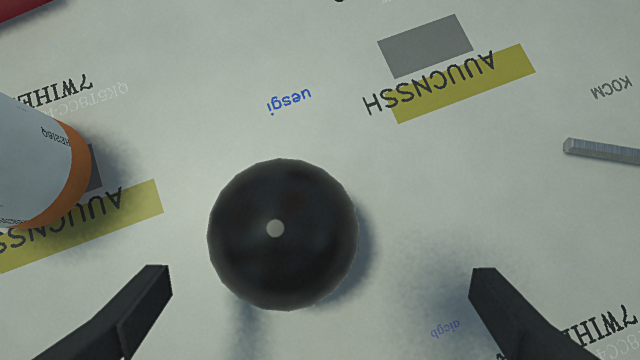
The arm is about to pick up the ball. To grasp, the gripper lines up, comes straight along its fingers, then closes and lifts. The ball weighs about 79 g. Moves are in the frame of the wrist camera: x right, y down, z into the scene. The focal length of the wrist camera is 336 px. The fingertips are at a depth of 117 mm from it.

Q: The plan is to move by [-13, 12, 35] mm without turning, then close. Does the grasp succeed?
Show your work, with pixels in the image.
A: Open fingertips: [176, 283] and [406, 285]
Their height above the table: 19 mm
Way in: clear.
The fingers overlap it by 24 mm from their tips.
They meet a corner or a slope.
That's too steep for friction to hold.
Answer: No
